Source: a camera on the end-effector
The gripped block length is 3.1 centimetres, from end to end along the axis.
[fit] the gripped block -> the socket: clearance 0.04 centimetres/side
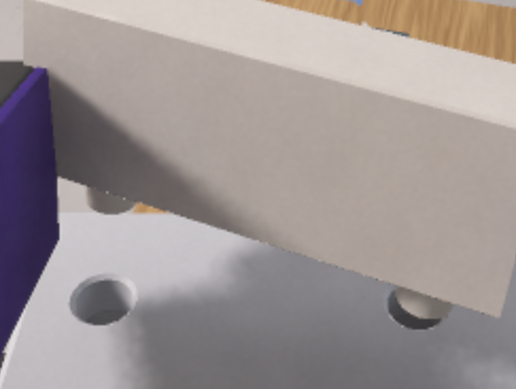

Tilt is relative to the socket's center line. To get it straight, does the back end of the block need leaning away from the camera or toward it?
Toward the camera
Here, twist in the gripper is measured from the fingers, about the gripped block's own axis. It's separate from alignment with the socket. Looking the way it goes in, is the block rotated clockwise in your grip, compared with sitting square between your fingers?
Yes
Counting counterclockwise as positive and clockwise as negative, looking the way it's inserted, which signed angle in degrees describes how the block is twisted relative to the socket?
-19°
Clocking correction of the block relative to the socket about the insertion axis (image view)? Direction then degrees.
CCW 19 deg
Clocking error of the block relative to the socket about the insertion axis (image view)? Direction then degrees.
CW 19 deg
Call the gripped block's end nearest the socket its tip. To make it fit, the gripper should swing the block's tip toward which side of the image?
Right
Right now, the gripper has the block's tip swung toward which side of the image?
Left
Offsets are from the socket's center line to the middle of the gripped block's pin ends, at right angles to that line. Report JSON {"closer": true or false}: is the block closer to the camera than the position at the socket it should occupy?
{"closer": true}
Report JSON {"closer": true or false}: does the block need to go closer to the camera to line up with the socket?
{"closer": false}
